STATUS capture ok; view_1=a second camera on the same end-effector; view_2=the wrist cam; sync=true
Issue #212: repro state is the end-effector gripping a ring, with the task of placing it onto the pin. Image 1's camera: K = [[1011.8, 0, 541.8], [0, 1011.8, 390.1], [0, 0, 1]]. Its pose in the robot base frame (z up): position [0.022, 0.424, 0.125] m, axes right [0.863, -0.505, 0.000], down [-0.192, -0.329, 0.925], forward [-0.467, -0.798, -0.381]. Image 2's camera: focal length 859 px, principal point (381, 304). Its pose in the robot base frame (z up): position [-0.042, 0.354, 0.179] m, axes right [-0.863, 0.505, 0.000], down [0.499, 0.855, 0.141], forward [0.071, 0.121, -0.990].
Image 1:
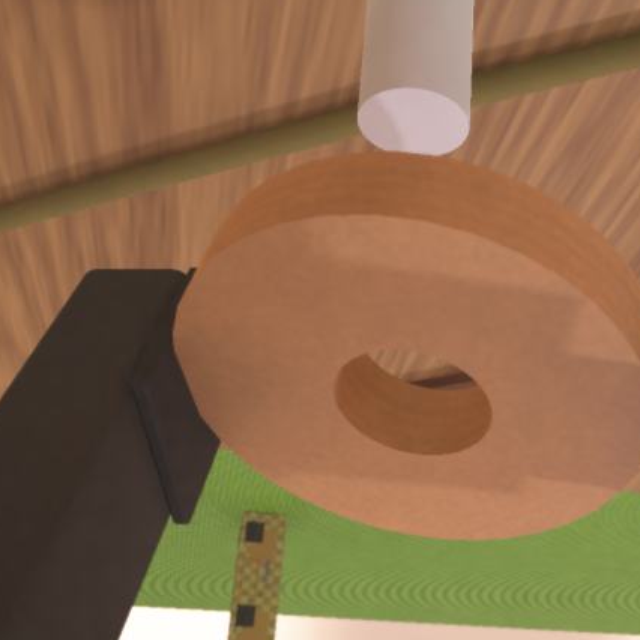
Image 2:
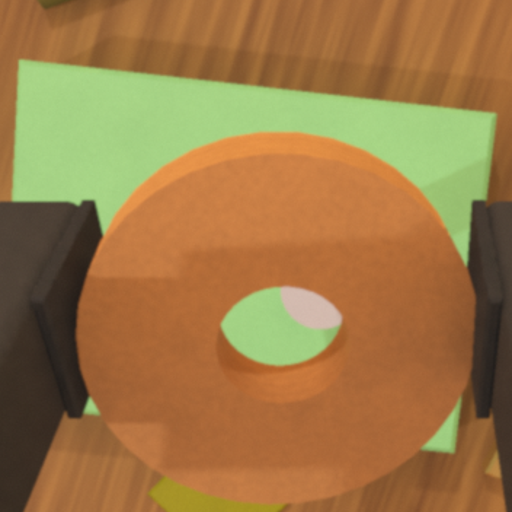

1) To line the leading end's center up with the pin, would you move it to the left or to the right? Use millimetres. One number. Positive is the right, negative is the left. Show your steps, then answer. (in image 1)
Leading end at (431, 339), pin at (413, 124)
Gap along the axis ≈ 22.4 mm
Pushed straight on, it lands at (441, 127)
Its miss has a component of 27.6 px to the right
Scale that way ≈ 10.6 px/mm
Offset = 27.6 / 10.6 = 2.6 mm
=> -2.6
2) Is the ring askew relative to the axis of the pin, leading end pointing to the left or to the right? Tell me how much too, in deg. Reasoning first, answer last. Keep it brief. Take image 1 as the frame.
Leading end at (431, 339)
10 mm back along its center line: (406, 428)
If it were straight, that would be at (426, 448)
The difference has a component of 21.3 px to the left
At about 12.31 px/mm, that's 21.3 / 12.31 = 1.7 mm
Its tail end leans asin(1.7 / 10) = 10° that way, so its leading end points to the right
=> right, 10°
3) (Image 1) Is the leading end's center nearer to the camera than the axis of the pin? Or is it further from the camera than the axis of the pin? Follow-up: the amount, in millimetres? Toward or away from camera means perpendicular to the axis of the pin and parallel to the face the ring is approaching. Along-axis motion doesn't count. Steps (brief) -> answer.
Leading end at (431, 339), pin at (413, 124)
Gap along the axis ≈ 22.4 mm
Pushed straight on, it lands at (441, 127)
Its miss has a component of 0.5 px further from the camera
Scale that way ≈ 6.49 px/mm
Offset = 0.5 / 6.49 = 0.1 mm
=> further, 0.1 mm
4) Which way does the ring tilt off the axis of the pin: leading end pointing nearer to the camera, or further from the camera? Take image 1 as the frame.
further
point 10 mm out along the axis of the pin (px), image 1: (408, 214)
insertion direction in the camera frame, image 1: [0.00, -0.92, 0.38]
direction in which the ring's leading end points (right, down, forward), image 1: [0.13, -0.74, 0.65]
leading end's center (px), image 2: (281, 311)
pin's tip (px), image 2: (320, 290)
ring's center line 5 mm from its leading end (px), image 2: (282, 334)
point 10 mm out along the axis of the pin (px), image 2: (314, 300)
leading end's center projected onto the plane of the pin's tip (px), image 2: (300, 286)
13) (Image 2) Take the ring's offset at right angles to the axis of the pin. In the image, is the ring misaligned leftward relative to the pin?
Yes
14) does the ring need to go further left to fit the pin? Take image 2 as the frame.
no
